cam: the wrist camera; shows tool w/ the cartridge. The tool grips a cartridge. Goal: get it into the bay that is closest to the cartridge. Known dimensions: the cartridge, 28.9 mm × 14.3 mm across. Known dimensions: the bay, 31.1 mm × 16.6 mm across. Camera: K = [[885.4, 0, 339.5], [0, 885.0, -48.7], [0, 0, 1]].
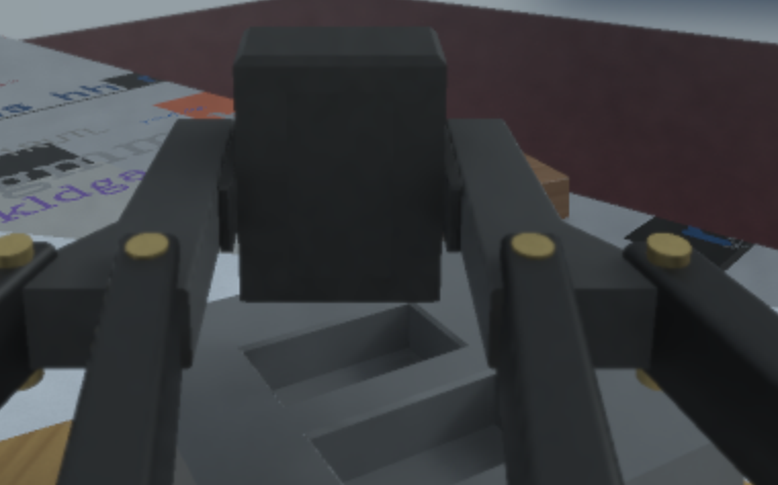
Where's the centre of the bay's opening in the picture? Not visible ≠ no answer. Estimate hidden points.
(353,346)

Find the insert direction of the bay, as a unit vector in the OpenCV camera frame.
[0.02, 0.99, 0.10]

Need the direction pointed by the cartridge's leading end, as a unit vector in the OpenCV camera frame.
[0.00, 0.97, 0.24]

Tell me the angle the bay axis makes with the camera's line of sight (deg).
60°

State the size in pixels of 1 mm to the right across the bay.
6.3

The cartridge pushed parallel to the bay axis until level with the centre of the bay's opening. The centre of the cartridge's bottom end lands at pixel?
(341,365)

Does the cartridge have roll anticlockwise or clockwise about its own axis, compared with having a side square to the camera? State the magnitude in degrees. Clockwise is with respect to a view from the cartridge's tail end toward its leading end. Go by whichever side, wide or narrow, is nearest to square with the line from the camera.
0°

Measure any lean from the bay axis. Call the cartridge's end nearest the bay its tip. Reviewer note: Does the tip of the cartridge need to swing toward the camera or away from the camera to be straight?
The tip needs to swing 8° toward the camera.

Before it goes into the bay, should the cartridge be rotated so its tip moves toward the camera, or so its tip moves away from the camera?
It should be rotated so its tip moves toward the camera.

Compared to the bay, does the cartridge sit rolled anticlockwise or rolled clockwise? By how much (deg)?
Clockwise, 28°

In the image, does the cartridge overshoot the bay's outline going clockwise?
Yes.

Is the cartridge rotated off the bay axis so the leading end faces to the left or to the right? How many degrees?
Left, 1°

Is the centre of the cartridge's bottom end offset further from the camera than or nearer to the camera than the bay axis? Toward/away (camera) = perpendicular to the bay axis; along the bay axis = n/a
Nearer

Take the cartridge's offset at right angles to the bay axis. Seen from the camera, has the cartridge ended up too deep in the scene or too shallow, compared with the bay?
Too shallow
